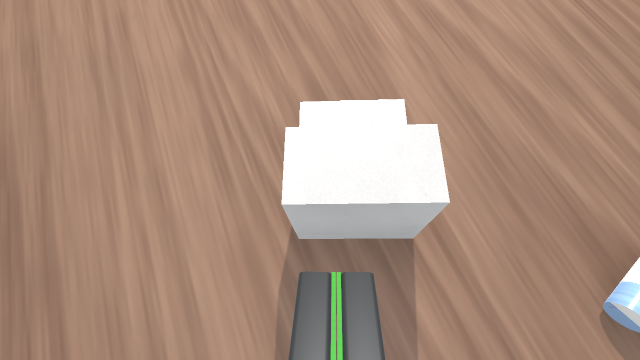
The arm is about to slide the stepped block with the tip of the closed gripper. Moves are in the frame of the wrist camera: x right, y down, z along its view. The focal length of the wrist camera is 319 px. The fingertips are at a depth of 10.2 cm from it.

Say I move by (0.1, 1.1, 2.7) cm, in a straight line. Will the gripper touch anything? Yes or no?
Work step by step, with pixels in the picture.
Path of the gripper's tip: (336, 289) to (336, 294)
Height above the table: 4.9 cm to 1.9 cm
Nothing is in the way.
Answer: No

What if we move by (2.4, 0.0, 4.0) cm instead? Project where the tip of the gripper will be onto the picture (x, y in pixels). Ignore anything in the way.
(385, 258)

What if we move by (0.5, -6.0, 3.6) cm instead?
(343, 121)

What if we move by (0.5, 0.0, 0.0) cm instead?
(351, 289)

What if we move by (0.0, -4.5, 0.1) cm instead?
(336, 149)

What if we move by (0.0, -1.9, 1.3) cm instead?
(334, 224)

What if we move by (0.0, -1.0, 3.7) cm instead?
(331, 236)

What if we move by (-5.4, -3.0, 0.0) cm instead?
(167, 195)

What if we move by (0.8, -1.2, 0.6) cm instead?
(358, 248)
